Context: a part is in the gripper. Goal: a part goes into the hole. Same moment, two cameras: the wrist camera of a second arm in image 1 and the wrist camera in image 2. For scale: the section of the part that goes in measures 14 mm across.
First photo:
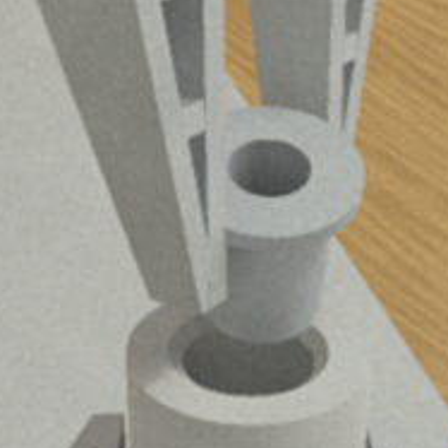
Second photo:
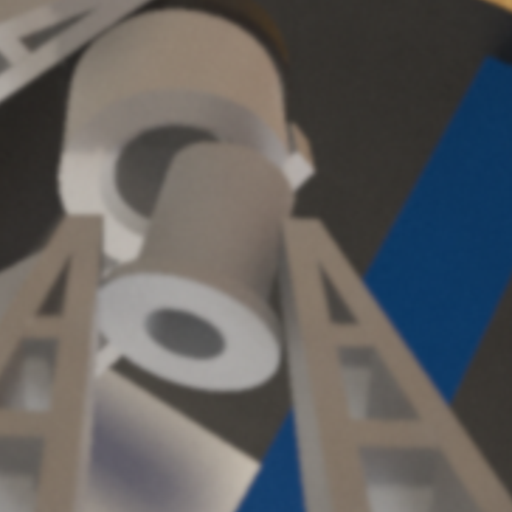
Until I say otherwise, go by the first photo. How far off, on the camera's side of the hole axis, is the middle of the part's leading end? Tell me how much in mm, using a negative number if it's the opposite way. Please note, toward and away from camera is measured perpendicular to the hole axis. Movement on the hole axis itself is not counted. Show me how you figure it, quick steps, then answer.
The first photo: leading end at (260, 293), hole at (248, 348)
The second photo: leading end at (231, 185), hole at (175, 184)
Let g be the gap along the axis, d the offset away from the first photo's camera, and s the offset to the right in the first photo
s ≈ 1.2 mm
In the first photo it looks 6.1 mm out along the axis: 0.84 g + 0.55 d = 6.1
In the second photo it looks 6.1 mm across the axis (right is positive): 0.85 d + 0.53 s = 6.1
Solving: g = 3.1 mm, d = 6.4 mm
=> -6.4

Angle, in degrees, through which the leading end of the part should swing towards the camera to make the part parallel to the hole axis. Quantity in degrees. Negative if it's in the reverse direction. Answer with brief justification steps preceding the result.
If it were straight, the part would be seen about 60° from end-on
It's seen about 40° from end-on
Its back end leans 60 - 40 = 20° towards the camera, so its leading end points away from the camera
=> 20

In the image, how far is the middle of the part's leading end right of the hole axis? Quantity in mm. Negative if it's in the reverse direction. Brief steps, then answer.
Leading end at (260, 293), hole at (248, 348)
Gap along the axis ≈ 3.1 mm
Pushed straight in, it lands at (259, 316)
Its miss has a component of 10.5 px right
Scale that way ≈ 8.99 px/mm
Offset = 10.5 / 8.99 = 1.2 mm
=> 1.2

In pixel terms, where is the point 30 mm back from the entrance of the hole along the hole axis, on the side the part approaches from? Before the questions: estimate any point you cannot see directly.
(253, 82)

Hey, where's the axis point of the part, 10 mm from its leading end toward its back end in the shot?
(264, 232)

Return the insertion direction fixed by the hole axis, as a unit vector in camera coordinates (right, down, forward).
[0.00, 0.91, 0.40]

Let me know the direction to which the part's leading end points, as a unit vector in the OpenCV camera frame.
[-0.01, 0.72, 0.69]

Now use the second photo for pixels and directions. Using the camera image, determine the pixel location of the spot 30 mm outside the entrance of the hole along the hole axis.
(176, 394)

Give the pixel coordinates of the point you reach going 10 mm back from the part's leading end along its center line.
(208, 258)

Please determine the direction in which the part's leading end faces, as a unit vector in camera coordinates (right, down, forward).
[0.31, -0.64, 0.71]

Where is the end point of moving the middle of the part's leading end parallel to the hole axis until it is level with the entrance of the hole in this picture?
(229, 167)

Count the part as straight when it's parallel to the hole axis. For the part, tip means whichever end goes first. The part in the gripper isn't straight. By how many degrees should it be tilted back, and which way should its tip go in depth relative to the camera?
12°, tip away from the camera

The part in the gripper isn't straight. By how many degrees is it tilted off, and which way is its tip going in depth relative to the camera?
12°, tip toward the camera
